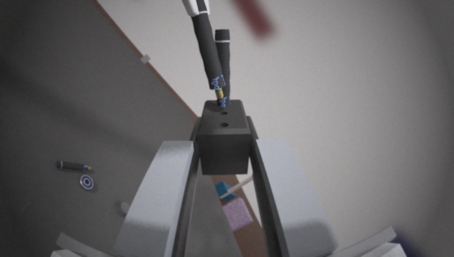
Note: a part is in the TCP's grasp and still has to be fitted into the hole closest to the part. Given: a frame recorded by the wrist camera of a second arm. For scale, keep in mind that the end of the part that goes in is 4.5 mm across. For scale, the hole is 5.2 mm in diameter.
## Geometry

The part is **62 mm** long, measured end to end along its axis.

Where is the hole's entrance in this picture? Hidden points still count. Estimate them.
x=223, y=113
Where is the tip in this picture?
x=220, y=97
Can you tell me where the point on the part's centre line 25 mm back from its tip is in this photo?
x=210, y=60
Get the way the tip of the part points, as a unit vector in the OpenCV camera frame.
[0.22, 0.84, 0.50]
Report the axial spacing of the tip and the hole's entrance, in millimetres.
11 mm
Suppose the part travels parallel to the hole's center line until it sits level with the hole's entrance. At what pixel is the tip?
x=220, y=112
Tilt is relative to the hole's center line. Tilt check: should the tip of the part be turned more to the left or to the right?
left
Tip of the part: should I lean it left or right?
Left.
